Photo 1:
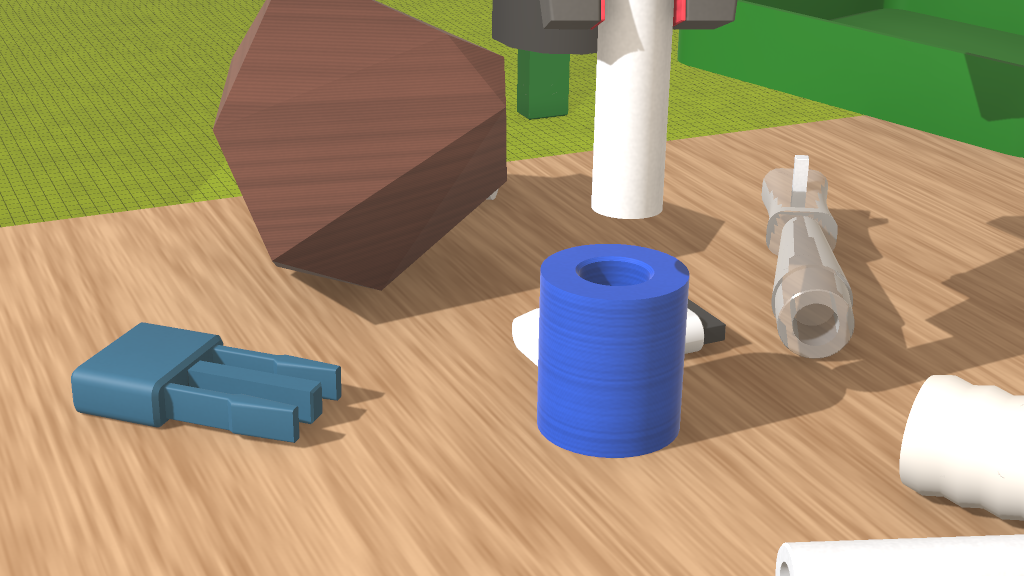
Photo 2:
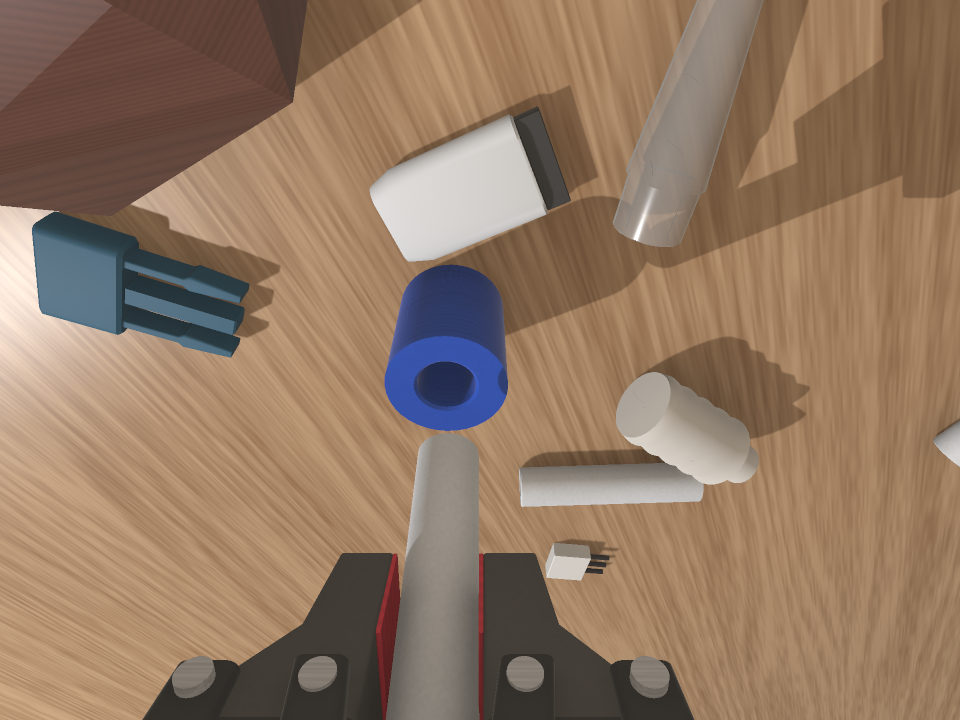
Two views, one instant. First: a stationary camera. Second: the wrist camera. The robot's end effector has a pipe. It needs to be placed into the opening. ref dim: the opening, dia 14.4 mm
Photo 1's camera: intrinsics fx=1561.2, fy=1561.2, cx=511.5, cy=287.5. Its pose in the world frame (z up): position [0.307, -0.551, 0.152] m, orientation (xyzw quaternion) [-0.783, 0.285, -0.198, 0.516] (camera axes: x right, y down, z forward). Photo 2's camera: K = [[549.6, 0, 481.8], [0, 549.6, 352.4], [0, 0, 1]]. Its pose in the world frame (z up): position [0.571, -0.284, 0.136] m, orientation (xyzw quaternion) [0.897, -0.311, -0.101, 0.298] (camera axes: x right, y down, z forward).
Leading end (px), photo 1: (626,207)
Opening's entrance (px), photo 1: (614,270)
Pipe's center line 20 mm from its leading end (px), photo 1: (631,106)
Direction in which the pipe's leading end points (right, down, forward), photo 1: [-0.02, 0.93, 0.37]
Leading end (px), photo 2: (448,455)
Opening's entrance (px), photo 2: (446,386)
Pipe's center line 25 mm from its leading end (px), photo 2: (442,552)
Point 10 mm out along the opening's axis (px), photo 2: (444,415)
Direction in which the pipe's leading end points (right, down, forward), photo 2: [-0.01, -0.58, 0.82]
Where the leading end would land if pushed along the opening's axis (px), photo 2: (451,407)
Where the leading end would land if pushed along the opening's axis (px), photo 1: (623,283)
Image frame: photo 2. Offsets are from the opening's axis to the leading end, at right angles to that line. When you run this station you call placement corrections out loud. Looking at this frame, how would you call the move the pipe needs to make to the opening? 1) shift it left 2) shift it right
1
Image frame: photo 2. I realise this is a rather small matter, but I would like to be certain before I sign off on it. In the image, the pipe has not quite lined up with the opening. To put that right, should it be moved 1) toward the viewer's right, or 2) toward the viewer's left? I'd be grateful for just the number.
2
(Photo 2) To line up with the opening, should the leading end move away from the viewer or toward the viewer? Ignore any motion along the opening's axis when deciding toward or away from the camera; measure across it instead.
Toward
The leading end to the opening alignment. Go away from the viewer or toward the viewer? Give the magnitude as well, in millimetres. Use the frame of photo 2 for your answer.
Toward, 6.7 mm
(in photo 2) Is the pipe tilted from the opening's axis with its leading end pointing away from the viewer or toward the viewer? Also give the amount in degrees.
Away, 1°
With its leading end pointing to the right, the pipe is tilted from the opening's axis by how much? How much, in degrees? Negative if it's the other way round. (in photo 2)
0
